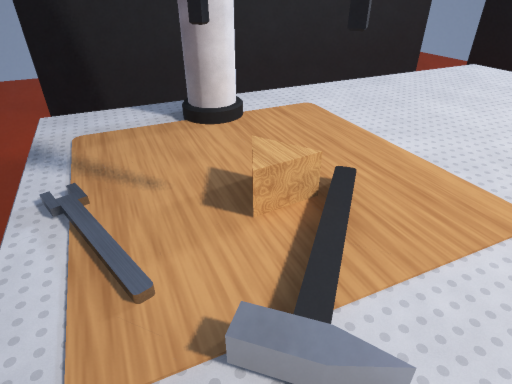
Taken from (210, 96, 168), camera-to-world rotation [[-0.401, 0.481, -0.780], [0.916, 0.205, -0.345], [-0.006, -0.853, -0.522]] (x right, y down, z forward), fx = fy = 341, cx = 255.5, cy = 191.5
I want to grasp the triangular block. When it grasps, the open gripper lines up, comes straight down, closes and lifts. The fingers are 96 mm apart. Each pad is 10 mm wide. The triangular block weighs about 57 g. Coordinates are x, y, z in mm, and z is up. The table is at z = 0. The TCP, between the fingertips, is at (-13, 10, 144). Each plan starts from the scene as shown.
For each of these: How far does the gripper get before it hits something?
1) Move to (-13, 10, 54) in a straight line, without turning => All the way
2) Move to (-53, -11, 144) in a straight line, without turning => All the way
